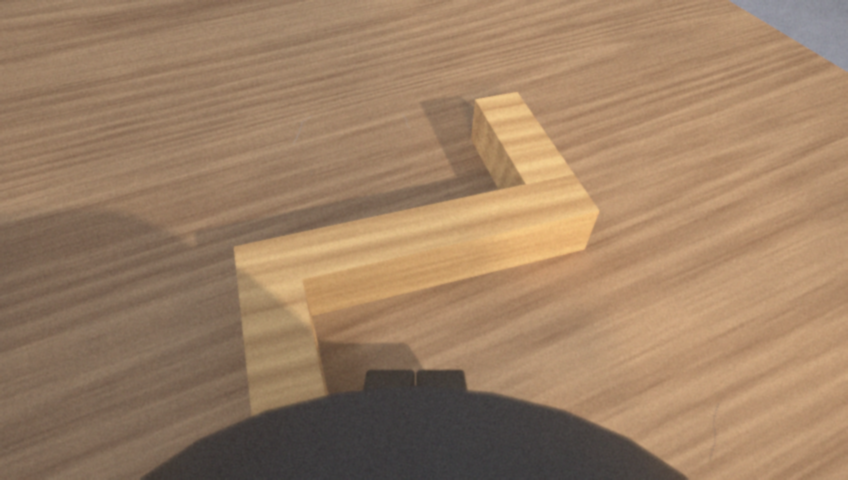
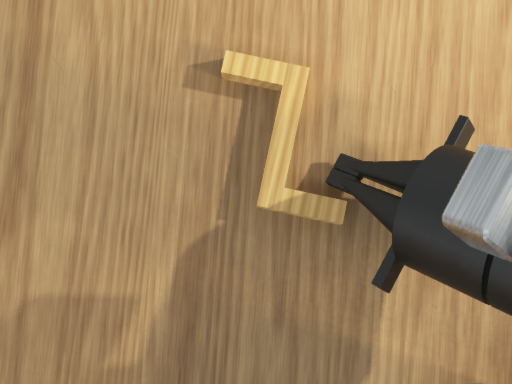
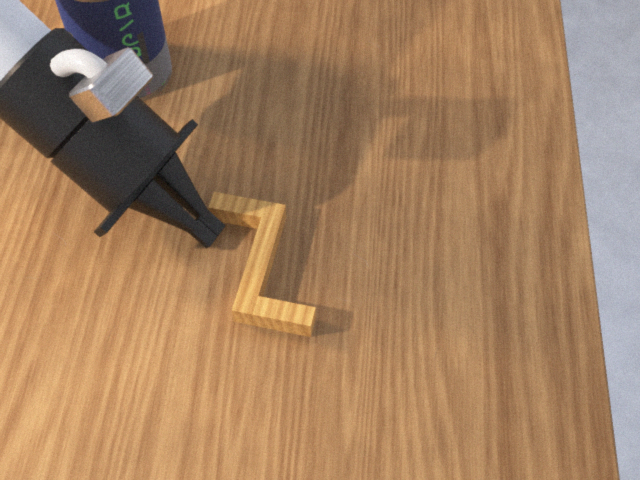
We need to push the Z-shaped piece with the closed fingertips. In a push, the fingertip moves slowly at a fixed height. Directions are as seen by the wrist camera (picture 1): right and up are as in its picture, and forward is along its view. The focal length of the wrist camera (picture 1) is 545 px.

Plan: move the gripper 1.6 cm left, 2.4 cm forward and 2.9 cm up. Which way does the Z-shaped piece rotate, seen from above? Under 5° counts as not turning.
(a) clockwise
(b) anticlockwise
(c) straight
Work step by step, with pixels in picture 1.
The push goes from (415, 383) to (355, 246).
In picture 1, it goes mostly up.
The center of mass is at (422, 248).
The push's line passes left of the center of mass.
Pushing up, left of the center of mass, turns it clockwise.
Answer: a
